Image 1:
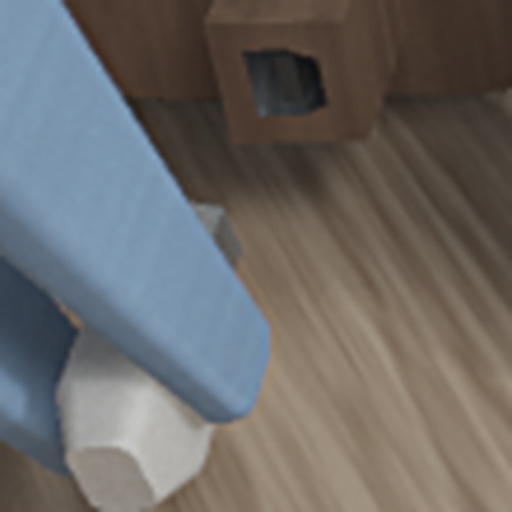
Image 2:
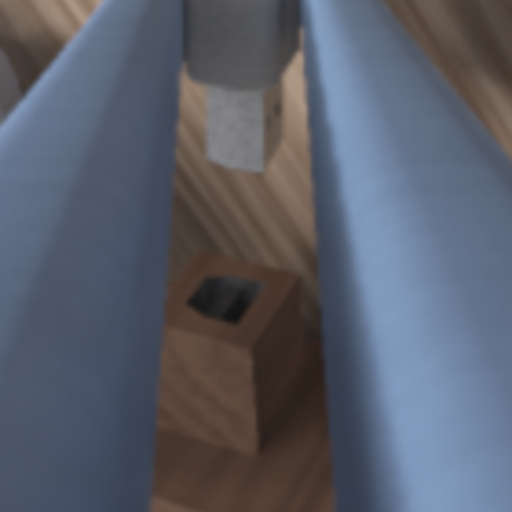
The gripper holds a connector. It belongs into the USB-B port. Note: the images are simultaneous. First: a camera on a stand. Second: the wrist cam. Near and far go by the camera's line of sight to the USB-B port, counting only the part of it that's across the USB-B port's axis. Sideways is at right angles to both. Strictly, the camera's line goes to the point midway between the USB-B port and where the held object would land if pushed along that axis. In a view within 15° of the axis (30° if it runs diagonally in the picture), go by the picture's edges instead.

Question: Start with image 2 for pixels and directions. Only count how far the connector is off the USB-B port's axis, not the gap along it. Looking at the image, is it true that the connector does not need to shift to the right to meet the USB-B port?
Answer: Yes

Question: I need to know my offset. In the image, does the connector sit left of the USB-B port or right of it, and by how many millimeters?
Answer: Right of it, 4 mm

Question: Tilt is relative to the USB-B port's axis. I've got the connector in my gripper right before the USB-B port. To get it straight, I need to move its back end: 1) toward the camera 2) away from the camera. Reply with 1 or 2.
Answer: 1

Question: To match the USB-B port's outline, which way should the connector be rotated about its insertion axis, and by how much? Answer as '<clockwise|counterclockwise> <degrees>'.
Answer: clockwise 8

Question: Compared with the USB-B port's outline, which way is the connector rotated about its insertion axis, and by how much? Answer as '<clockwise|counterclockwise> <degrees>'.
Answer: counterclockwise 8

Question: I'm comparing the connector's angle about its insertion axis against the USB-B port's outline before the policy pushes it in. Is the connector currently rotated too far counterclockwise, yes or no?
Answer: Yes.

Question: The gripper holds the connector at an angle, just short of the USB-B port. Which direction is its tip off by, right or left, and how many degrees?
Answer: Left, 3 degrees

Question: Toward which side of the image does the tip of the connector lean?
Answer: Left
